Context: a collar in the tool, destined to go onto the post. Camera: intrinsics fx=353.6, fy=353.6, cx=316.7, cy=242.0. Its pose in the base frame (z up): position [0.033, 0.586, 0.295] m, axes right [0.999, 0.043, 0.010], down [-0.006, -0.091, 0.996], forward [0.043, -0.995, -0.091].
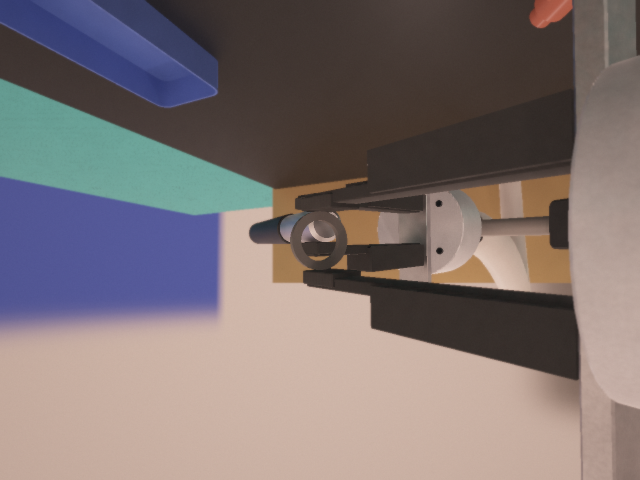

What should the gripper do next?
Shift the collar 7.7 mm toward the top of the picture and 7.9 mm away from the viewer. Then guide it straight on.
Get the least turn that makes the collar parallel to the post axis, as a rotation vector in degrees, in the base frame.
[0, 0, 0]
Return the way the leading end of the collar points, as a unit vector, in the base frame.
[-0.31, -0.95, -0.09]
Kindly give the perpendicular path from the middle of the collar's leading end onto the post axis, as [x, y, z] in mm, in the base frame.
[6.9, -1.5, -8.5]
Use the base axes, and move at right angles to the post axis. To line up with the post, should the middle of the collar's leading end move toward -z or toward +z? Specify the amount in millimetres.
8.5 mm -z
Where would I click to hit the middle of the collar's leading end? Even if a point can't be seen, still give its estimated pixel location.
(317, 240)
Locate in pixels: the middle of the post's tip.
(326, 224)
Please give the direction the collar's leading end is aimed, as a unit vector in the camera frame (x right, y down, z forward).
[-0.35, 0.00, 0.94]
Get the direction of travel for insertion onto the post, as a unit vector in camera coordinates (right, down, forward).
[-0.35, 0.00, 0.94]
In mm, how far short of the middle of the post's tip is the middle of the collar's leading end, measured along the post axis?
6.1 mm
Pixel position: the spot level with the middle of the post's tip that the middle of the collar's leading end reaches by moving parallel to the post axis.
(313, 240)
